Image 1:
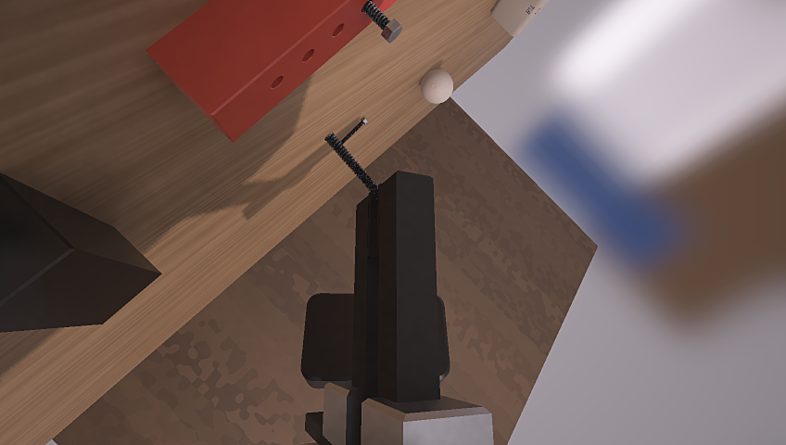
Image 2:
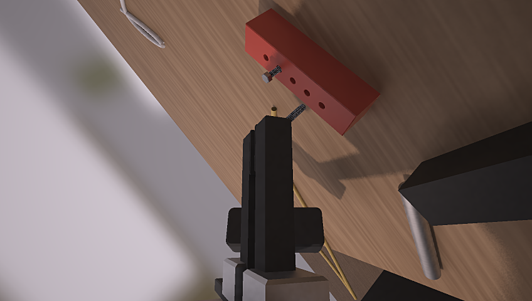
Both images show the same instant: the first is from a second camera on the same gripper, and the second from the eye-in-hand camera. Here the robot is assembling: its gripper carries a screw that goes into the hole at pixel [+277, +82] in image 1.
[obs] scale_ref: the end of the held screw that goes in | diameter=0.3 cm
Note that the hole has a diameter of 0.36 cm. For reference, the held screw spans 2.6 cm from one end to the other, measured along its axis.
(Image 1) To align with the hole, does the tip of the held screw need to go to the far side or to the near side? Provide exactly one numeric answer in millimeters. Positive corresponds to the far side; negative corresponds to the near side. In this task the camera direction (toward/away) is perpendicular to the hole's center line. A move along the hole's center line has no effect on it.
-10.7

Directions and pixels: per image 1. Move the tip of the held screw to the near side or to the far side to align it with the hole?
Near side

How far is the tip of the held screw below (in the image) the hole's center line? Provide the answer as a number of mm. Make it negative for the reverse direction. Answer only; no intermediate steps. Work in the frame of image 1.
0.4

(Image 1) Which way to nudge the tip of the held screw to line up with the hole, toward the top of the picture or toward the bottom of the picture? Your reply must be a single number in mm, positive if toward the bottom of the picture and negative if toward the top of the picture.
-0.4

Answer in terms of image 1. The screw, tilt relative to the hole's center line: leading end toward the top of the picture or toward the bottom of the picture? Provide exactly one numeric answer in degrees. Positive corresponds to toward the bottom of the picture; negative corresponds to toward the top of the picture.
-5

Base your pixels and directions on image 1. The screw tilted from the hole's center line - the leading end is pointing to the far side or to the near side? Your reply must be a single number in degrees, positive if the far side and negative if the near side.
-3

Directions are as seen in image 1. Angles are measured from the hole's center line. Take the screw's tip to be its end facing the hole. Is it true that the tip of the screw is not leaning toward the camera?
No

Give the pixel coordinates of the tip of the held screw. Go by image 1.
(328,135)

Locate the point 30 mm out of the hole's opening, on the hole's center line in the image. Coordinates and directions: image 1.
(373,178)

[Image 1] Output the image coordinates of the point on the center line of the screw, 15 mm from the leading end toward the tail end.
(367,181)

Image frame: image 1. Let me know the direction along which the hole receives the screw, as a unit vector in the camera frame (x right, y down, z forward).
[-0.71, -0.71, -0.02]

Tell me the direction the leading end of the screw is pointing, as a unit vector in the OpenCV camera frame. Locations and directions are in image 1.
[-0.65, -0.76, -0.08]

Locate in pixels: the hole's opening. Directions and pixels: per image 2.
(321,105)

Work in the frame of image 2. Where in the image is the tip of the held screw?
(303,106)

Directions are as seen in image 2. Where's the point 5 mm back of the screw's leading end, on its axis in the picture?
(296,113)

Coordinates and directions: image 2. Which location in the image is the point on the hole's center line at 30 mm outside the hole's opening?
(276,144)

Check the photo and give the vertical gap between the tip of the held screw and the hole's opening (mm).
13.8 mm

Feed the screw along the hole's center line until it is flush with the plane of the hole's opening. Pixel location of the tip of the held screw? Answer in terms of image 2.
(324,89)

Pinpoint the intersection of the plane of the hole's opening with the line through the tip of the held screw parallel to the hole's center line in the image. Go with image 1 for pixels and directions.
(289,96)

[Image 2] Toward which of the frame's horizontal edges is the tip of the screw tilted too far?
Toward the top edge

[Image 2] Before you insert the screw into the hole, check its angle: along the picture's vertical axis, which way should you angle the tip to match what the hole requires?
Down
